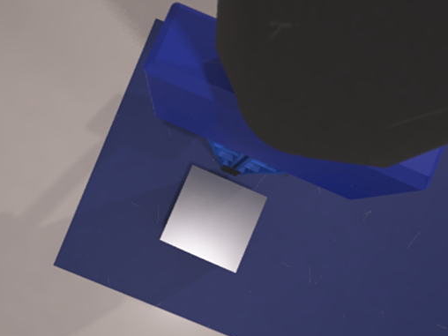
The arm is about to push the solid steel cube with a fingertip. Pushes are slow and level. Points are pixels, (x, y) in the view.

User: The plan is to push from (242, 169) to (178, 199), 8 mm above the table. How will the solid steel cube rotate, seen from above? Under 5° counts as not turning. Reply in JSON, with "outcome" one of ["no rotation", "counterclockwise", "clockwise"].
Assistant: {"outcome": "counterclockwise"}
